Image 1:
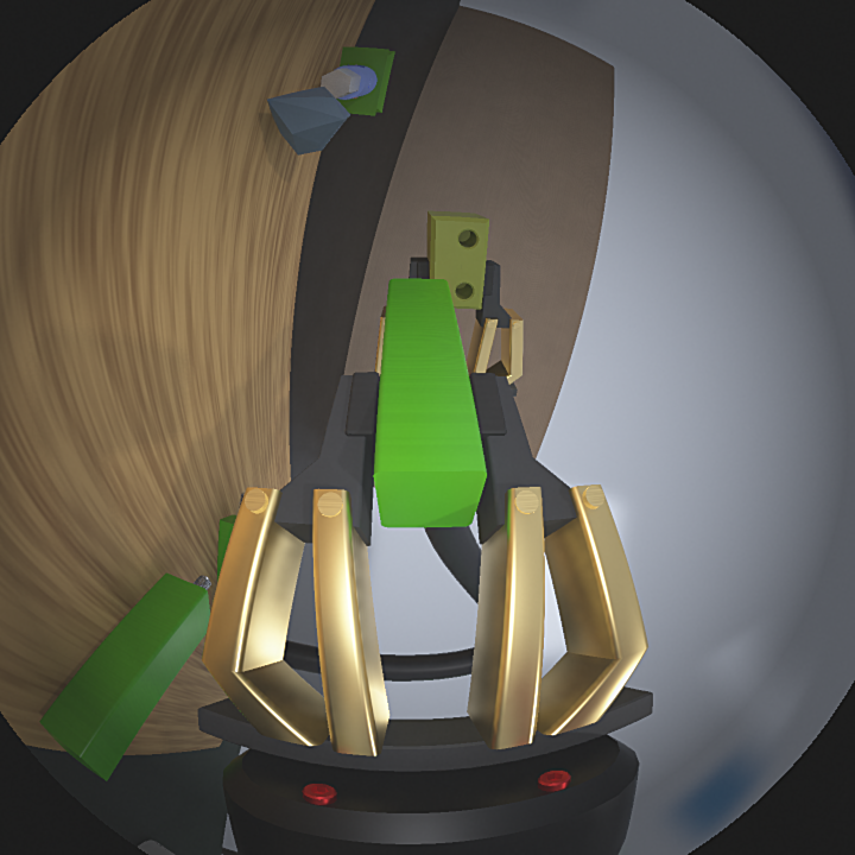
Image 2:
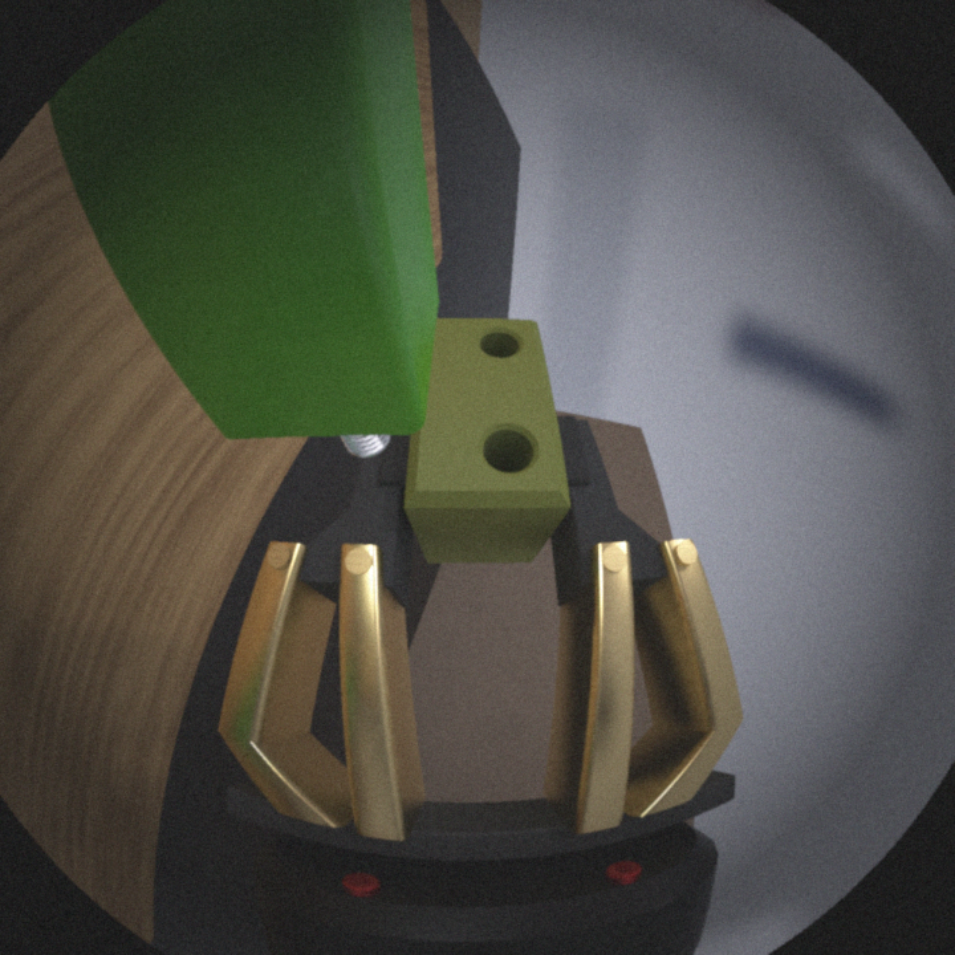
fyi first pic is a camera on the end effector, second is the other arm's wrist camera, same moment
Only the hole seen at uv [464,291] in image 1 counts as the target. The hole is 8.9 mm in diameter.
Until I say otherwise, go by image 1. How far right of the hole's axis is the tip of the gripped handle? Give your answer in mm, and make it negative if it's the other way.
-22.8
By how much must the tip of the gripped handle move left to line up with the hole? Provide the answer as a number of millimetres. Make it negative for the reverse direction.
-22.8
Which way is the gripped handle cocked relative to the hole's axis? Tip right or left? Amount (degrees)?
0°
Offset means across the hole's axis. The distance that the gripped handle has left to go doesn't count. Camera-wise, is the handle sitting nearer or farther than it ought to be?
nearer
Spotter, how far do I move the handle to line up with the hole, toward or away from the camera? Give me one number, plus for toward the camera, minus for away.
-7.0 mm
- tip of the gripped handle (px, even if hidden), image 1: [417, 291]
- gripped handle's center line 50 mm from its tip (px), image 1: [419, 335]
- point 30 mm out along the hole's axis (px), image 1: [474, 314]
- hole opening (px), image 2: [508, 447]
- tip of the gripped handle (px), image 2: [368, 439]
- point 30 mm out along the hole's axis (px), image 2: [535, 296]
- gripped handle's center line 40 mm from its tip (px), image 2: [284, 204]
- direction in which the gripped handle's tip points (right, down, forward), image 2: [0.00, 0.46, 0.89]
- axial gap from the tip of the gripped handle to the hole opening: 2.4 mm
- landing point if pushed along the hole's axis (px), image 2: [371, 446]
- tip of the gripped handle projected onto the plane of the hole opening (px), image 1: [417, 290]
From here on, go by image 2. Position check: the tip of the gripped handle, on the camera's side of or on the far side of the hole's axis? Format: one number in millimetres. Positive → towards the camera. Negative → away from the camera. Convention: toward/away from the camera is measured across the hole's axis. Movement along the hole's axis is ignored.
-3.8
